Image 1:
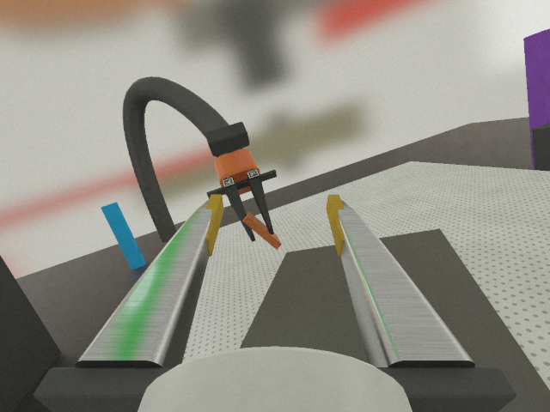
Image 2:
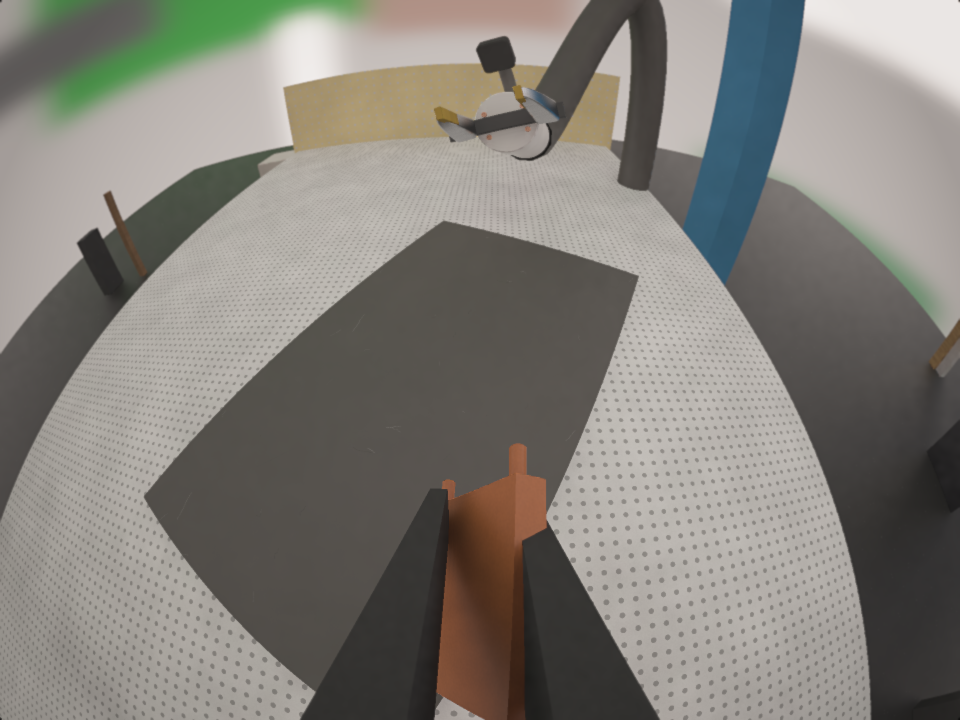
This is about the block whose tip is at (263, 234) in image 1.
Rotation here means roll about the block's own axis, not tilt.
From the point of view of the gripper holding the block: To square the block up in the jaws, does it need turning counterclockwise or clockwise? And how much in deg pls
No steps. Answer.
30° counterclockwise
